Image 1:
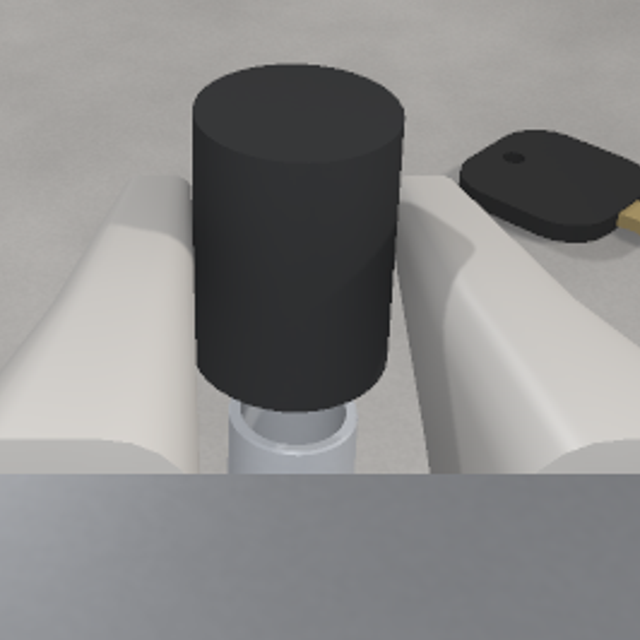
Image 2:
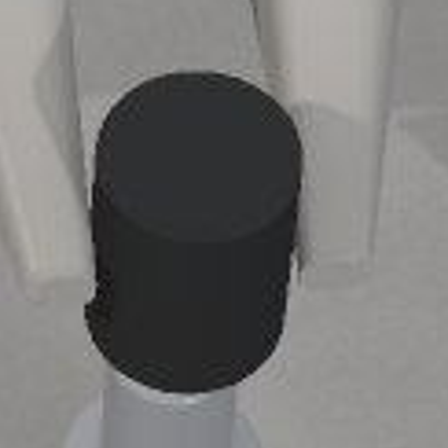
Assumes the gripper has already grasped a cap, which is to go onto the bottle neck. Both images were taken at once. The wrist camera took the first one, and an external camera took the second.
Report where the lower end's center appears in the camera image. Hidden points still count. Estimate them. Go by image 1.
(289, 350)

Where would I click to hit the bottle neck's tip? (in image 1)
(293, 409)

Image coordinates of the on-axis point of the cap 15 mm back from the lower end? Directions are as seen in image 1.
(294, 215)

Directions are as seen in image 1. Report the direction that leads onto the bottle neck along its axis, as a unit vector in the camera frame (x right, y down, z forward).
[0.00, 0.90, 0.43]

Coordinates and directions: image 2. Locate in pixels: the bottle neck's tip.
(174, 347)

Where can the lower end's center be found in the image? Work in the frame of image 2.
(184, 310)

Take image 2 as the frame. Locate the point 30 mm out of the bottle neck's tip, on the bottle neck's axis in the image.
(190, 168)

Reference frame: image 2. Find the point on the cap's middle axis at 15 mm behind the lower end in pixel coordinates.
(192, 222)

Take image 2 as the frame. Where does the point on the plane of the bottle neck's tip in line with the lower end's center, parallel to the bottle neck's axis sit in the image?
(180, 349)

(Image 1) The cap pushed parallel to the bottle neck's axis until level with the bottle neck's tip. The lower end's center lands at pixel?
(287, 407)
